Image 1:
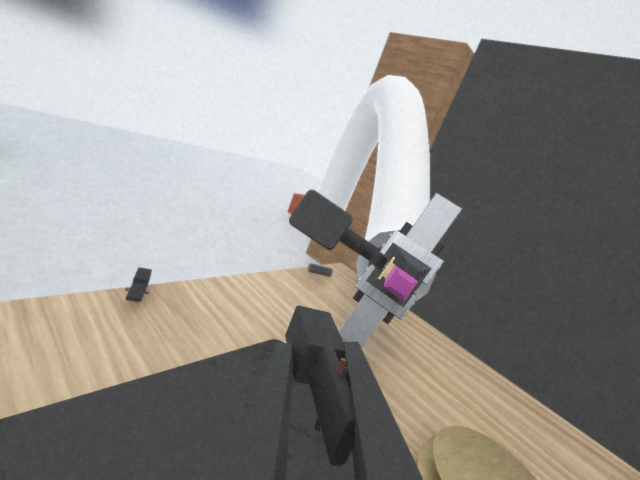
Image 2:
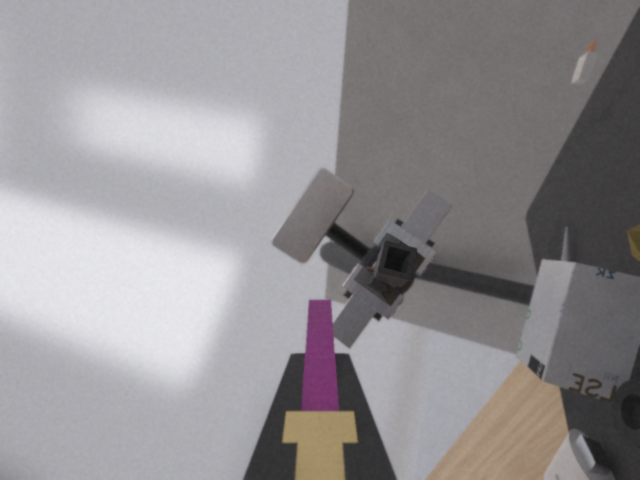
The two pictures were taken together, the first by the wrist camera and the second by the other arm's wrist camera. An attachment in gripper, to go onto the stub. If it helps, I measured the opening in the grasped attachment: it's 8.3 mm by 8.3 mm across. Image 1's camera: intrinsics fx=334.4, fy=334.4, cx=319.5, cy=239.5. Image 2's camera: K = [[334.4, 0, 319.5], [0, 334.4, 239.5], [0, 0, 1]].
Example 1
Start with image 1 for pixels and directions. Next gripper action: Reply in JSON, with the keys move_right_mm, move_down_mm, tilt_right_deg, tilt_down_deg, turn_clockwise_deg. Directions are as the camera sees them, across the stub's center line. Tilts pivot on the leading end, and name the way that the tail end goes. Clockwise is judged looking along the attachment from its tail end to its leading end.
{"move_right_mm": 30.2, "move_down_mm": -13.2, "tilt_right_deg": -23, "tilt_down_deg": -21, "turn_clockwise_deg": 14}

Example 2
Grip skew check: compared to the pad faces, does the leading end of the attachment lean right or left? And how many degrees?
Left, 11°

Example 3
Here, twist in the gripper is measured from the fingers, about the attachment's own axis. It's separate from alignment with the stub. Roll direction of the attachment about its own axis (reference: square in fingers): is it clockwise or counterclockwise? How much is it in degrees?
Clockwise, 22°

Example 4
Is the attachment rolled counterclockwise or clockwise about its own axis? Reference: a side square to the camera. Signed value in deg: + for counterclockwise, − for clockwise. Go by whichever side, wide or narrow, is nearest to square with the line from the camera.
-36

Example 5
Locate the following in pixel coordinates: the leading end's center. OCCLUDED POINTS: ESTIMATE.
(307, 324)

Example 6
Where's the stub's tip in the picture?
(401, 284)

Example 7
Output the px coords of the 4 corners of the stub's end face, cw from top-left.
(399, 274), (411, 283), (403, 295), (390, 286)

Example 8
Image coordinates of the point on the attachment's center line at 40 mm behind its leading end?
(340, 424)

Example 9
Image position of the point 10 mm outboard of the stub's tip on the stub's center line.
(402, 287)

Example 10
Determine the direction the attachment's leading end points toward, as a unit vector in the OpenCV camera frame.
[-0.21, -0.31, 0.93]

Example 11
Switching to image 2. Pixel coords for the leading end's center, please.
(397, 259)

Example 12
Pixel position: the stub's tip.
(319, 307)

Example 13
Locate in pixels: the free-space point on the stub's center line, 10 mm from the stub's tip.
(319, 295)

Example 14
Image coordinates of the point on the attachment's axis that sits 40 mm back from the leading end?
(384, 276)

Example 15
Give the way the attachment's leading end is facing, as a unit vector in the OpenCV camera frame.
[-0.07, -0.26, -0.96]

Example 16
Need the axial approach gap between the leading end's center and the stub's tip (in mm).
4.0 mm

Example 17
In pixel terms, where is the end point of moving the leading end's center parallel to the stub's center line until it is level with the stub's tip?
(400, 263)

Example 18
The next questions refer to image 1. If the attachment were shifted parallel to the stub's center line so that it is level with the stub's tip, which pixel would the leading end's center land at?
(310, 322)
